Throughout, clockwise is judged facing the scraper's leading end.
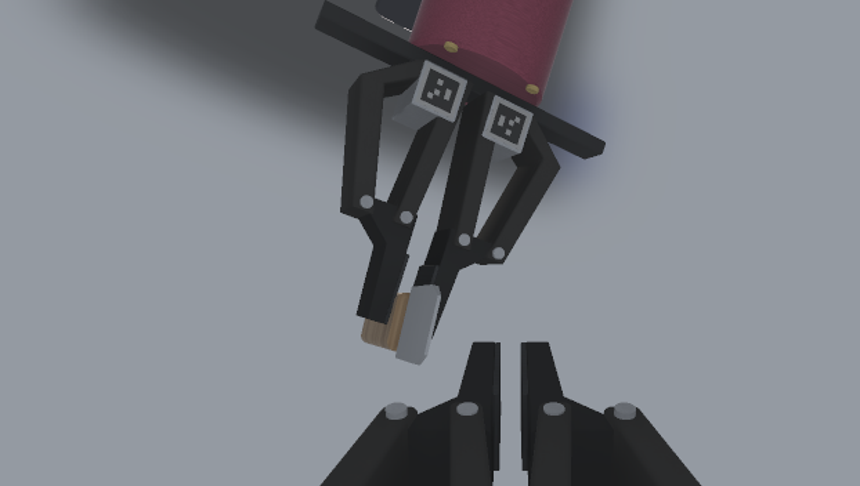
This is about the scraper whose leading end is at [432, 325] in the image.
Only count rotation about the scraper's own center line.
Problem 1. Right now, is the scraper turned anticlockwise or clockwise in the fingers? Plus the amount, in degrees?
4° anticlockwise
